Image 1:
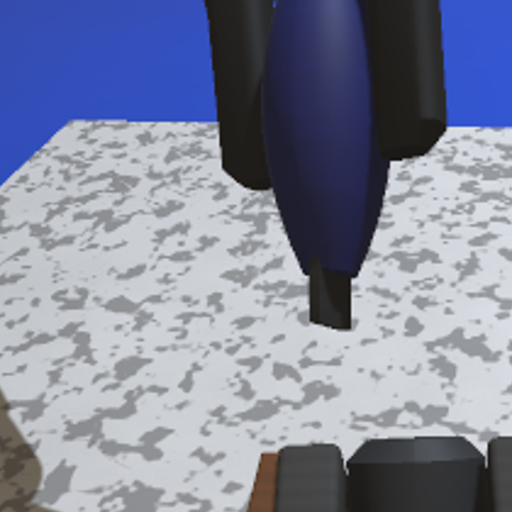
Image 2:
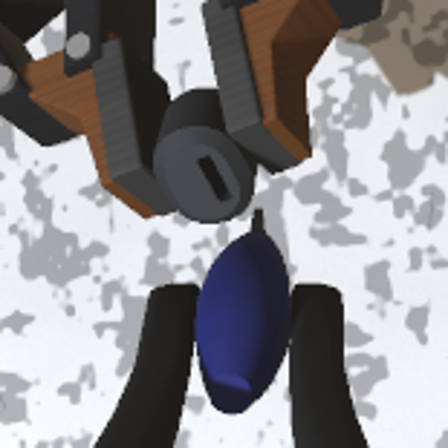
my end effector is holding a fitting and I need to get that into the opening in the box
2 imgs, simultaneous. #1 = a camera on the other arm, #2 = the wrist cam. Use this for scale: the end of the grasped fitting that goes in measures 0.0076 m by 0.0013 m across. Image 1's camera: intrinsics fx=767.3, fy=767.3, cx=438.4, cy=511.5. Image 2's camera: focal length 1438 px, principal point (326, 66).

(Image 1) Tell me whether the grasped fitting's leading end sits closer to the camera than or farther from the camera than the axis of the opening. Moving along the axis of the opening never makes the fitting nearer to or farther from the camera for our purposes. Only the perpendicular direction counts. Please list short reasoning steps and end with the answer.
Image 1: tip at (331, 326), opening at (396, 438)
Image 2: tip at (260, 228), opening at (214, 179)
Let g be the gap along the axis, d the offset away from image 1's camera, and s the offset to the right in image 1
s ≈ -6.5 mm
In image 1 it looks 12.7 mm out along the axis: 1.0 g + 0.02 d = 12.7
In image 2 it looks 6.1 mm out along the axis: 0.51 g + 0.66 d + 0.55 s = 6.1
Solving: g = 12.6 mm, d = 4.9 mm
Answer: Farther
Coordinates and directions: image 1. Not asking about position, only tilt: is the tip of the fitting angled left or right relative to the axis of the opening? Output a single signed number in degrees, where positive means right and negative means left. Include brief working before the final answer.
Tip at (331, 326)
30 mm back along its center line: (327, 40)
If it were straight, that would be at (315, 40)
The difference has a component of 12.2 px right
At about 9.44 px/mm, that's 12.2 / 9.44 = 1.3 mm
Its rear end leans asin(1.3 / 30) = 2° that way, so its tip points left
Answer: -2
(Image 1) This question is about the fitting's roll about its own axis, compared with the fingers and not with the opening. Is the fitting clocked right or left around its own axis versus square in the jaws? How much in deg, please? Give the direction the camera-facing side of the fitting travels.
Right, 4°
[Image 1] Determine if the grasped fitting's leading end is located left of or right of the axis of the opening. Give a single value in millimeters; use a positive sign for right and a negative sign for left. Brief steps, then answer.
Tip at (331, 326), opening at (396, 438)
Gap along the axis ≈ 12.6 mm
Pushed straight in, it lands at (337, 440)
Its miss has a component of 58.9 px left
Scale that way ≈ 9.09 px/mm
Offset = 58.9 / 9.09 = 6.5 mm
Answer: -6.5
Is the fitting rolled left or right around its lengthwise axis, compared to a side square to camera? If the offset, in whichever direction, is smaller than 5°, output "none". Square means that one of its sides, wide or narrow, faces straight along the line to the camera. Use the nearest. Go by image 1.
Left
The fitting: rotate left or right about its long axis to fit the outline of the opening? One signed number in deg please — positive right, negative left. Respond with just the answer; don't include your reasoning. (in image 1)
20
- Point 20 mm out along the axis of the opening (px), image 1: (387, 246)
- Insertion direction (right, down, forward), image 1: [0.04, 0.99, 0.12]
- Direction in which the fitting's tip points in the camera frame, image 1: [0.00, 0.99, 0.11]
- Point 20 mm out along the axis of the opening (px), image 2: (201, 247)
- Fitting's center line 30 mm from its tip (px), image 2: (237, 353)
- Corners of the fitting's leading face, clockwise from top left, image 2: (254, 207), (262, 207), (267, 249), (259, 249)
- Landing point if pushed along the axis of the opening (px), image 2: (266, 186)
